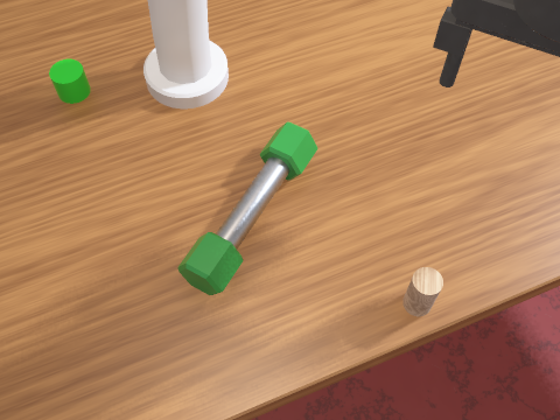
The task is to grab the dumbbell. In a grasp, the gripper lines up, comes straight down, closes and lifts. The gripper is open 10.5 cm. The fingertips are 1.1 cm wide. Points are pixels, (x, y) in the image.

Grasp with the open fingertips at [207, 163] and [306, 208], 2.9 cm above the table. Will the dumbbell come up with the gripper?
No
